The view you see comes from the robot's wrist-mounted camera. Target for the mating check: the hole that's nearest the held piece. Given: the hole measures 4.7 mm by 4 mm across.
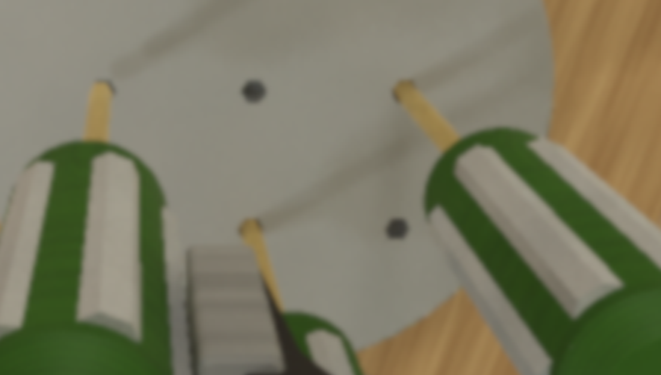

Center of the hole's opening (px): (103, 91)
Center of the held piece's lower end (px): (100, 91)
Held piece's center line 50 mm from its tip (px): (90, 193)
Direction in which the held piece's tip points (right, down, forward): [0.00, -0.22, 0.97]
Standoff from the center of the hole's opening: 8.5 mm
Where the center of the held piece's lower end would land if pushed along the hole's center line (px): (102, 78)
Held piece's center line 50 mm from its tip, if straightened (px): (90, 193)
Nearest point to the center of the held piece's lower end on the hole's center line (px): (101, 104)
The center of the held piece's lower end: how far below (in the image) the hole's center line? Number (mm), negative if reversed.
-2.4
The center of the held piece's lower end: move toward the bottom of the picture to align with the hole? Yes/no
Yes
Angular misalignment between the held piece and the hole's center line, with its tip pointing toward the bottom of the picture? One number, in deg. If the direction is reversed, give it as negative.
0
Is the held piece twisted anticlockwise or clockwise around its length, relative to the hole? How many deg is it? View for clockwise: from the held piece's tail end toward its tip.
Can't tell exactly from this view: probably between 25° clockwise and 9° anticlockwise. A closer look or another angle would help.
